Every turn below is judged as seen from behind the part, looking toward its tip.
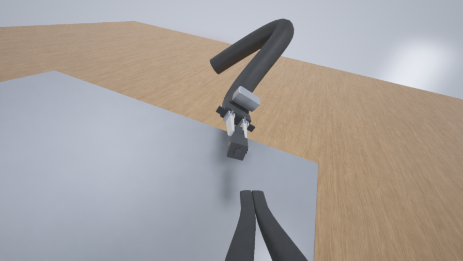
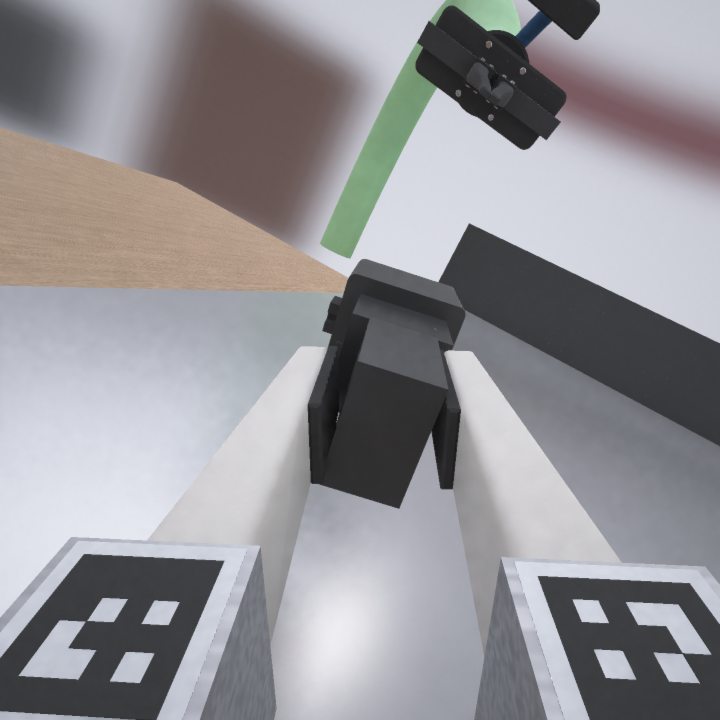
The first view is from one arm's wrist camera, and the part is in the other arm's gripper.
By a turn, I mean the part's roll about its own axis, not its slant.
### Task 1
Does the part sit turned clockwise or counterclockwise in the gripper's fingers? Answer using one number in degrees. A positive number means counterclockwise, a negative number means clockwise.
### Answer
-16
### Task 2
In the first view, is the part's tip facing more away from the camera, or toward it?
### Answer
toward
